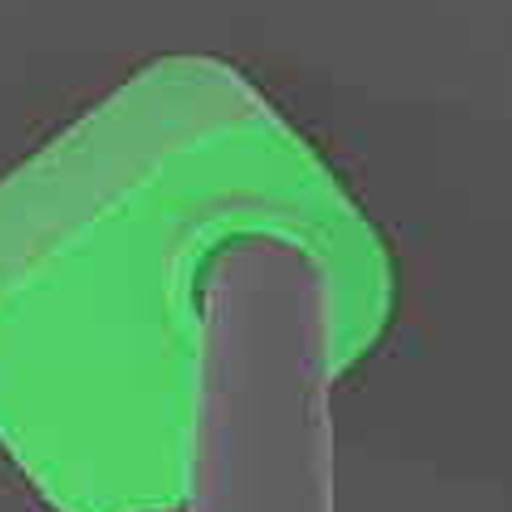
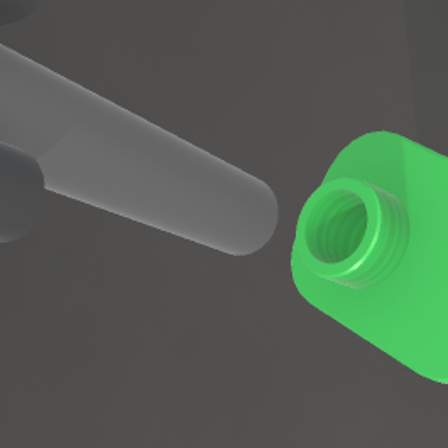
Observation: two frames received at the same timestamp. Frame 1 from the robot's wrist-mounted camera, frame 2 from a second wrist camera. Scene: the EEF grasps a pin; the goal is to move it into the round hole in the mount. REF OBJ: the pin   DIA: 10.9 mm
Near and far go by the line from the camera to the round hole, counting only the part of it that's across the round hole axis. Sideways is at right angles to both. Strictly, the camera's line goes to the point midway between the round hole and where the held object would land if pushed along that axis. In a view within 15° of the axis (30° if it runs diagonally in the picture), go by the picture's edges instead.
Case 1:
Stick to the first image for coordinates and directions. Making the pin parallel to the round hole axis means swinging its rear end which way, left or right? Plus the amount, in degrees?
Right, 14°
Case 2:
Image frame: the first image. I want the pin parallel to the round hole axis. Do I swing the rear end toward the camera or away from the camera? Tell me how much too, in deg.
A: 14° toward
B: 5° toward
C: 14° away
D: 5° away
B
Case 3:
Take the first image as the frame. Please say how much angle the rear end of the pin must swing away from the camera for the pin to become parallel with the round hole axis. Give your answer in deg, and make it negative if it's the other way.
-5
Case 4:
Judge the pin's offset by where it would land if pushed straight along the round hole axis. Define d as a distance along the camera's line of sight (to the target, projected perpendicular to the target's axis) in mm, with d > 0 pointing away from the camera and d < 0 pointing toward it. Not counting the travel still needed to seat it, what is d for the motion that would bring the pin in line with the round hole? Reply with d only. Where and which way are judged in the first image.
3.9
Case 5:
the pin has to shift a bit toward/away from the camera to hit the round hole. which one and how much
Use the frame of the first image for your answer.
away, 3.9 mm
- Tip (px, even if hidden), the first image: (265, 290)
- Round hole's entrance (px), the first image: (247, 288)
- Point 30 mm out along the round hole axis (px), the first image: (301, 378)
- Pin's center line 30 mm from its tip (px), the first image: (261, 465)
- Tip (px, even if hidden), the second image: (244, 217)
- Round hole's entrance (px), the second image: (335, 226)
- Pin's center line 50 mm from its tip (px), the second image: (16, 117)
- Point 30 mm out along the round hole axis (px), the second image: (199, 169)
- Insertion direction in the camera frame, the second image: [0.66, 0.09, 0.75]
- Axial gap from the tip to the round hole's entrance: 1.67 cm
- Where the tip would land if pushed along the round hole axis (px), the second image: (316, 244)
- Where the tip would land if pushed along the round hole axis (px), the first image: (238, 247)
